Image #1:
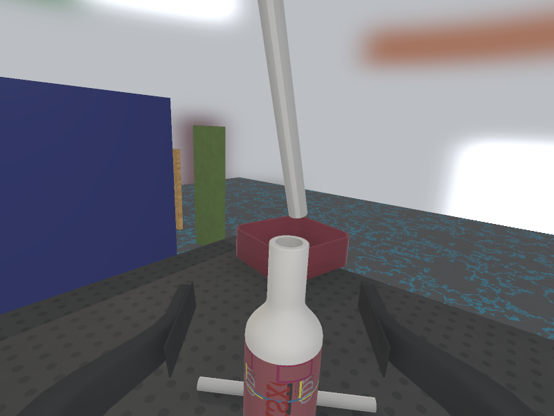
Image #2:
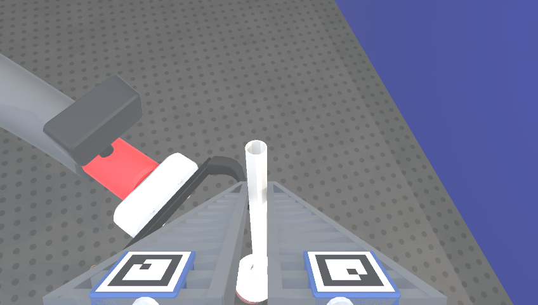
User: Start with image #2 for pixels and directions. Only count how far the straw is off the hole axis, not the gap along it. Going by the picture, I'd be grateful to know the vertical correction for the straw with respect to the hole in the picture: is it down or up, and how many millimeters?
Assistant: Up, 4.4 mm

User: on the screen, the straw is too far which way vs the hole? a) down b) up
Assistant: a

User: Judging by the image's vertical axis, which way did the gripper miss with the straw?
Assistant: Down

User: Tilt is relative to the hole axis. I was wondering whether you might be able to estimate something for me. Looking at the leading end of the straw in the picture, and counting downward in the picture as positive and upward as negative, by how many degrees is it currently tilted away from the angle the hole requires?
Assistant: +16°

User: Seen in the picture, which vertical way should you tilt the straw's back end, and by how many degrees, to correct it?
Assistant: Down, 16°

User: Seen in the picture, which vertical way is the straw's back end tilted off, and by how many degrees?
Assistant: Up, 16°

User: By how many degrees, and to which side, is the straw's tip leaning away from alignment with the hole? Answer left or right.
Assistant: 4 degrees, right

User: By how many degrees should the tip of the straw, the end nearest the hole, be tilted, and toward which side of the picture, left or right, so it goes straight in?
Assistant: 4° to the left
